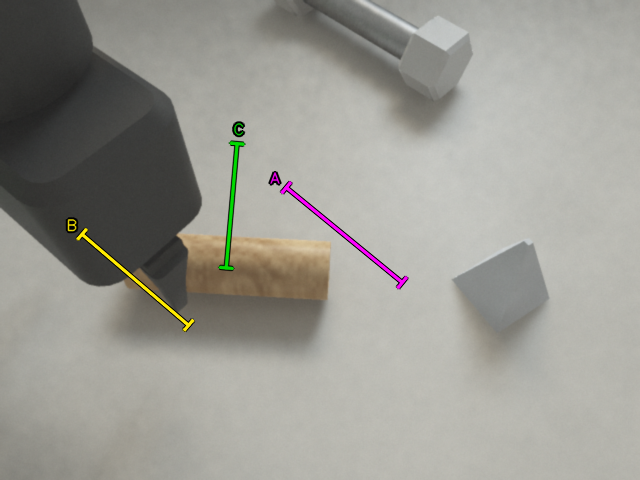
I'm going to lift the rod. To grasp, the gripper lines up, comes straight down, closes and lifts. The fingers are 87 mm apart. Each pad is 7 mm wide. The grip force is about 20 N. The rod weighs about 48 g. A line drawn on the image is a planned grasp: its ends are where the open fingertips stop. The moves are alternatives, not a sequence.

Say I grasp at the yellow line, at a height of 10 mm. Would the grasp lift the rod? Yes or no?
No

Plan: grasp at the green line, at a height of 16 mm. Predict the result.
A finger hits the rod on the way in.
